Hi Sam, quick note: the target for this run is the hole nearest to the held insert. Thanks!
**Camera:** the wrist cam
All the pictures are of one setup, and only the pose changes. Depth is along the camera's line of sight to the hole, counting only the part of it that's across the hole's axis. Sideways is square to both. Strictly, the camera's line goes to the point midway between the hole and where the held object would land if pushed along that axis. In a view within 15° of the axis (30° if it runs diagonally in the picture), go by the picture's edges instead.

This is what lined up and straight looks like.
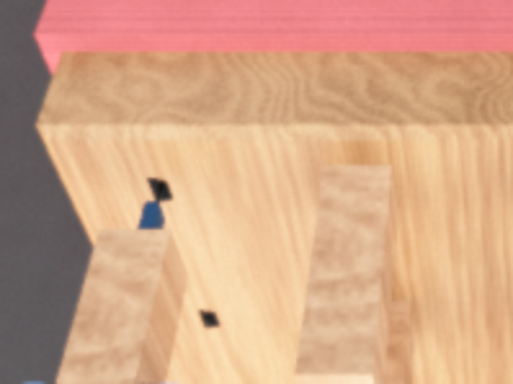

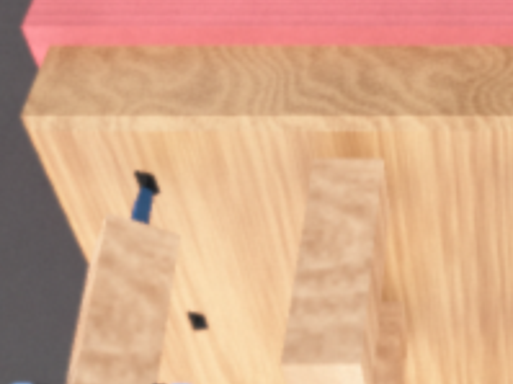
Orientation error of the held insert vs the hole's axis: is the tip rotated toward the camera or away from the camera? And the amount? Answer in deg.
toward, 6°

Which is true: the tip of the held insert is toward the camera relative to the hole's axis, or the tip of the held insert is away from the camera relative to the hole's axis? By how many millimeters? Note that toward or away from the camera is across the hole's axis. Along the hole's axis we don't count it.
0.0 mm

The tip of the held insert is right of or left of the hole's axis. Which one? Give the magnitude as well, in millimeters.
0.0 mm

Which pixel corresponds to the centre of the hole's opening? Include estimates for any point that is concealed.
(147, 184)

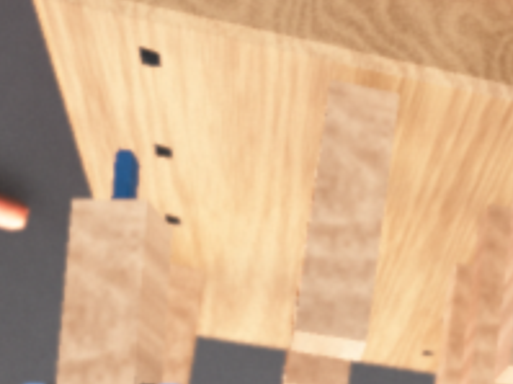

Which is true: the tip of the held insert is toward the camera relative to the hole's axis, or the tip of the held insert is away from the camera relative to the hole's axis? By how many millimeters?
toward, 1.8 mm

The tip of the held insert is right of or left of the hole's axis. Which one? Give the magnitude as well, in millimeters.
left, 0.4 mm

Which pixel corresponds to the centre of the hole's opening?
(150, 58)

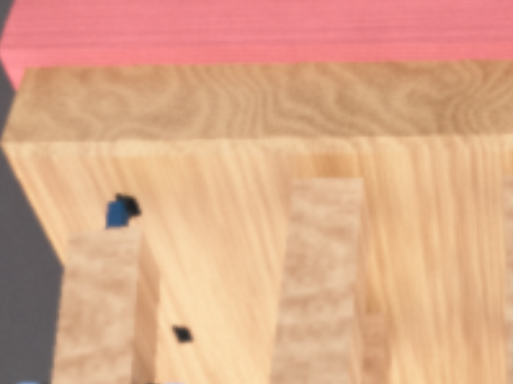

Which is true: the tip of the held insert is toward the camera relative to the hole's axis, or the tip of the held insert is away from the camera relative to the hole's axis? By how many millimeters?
away, 0.6 mm

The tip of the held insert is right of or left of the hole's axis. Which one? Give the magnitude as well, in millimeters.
left, 1.2 mm

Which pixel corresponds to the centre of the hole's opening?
(129, 206)

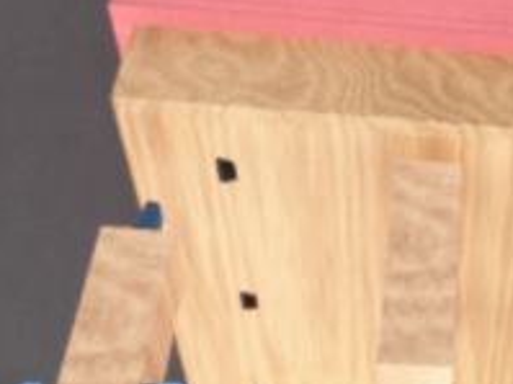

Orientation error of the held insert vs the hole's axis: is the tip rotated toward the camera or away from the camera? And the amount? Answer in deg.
0°

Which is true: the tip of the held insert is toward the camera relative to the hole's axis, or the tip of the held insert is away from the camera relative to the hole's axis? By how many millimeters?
away, 4.5 mm

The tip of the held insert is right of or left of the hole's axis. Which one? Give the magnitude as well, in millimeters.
left, 8.1 mm

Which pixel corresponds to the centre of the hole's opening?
(226, 170)

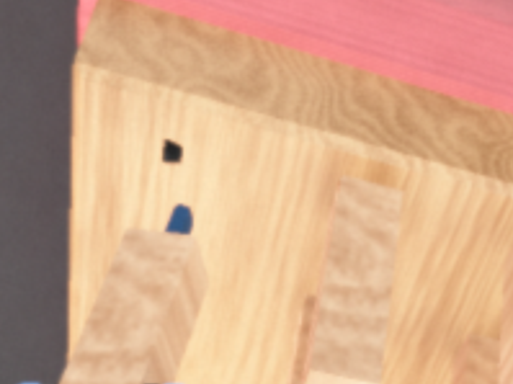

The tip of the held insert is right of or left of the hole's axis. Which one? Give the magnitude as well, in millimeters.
right, 3.8 mm

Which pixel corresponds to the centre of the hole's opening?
(172, 152)

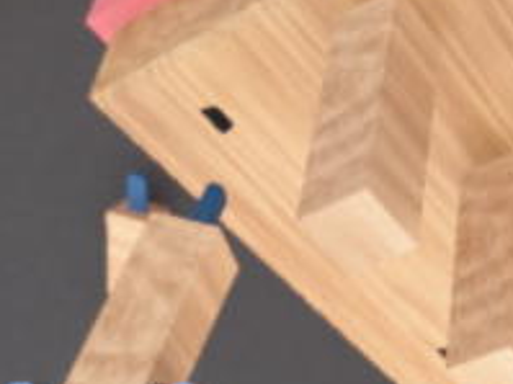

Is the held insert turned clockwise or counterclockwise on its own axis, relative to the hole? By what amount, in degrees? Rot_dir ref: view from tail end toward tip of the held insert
clockwise, 30°

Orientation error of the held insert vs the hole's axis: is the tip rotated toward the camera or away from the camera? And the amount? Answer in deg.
toward, 16°

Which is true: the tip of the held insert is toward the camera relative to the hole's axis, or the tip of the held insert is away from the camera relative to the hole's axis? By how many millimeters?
away, 3.8 mm

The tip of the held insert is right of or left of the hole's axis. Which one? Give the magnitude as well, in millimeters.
right, 2.5 mm

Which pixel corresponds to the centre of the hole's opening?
(218, 119)
